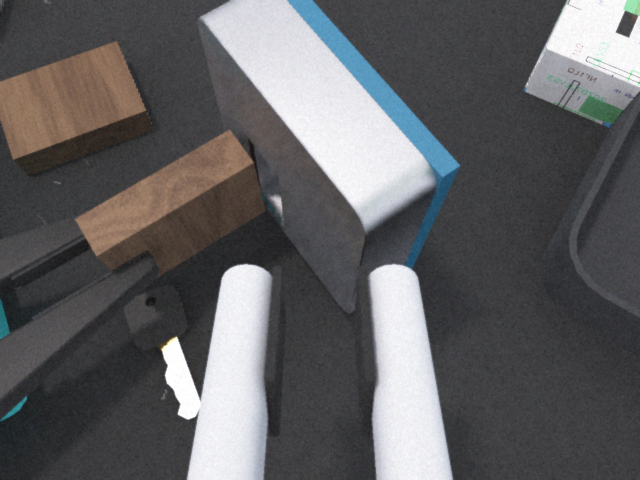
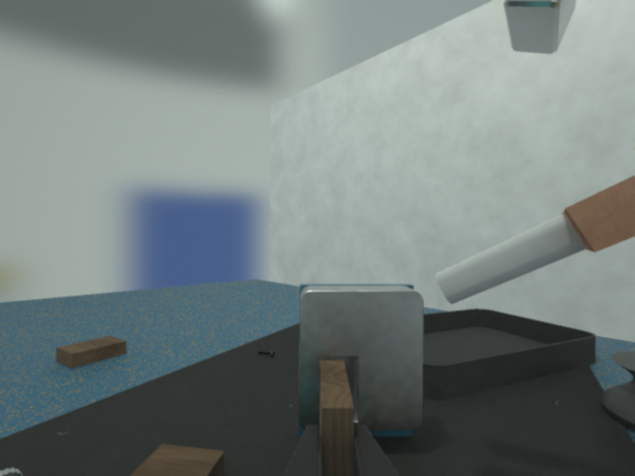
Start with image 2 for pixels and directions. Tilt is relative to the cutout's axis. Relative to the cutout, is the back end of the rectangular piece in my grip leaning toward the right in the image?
No
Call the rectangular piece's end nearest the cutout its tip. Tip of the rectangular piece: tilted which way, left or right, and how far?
1.9° to the right
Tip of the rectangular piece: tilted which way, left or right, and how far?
1.9° to the right
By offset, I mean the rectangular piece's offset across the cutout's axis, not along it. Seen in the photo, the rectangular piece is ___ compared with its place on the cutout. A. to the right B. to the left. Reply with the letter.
B
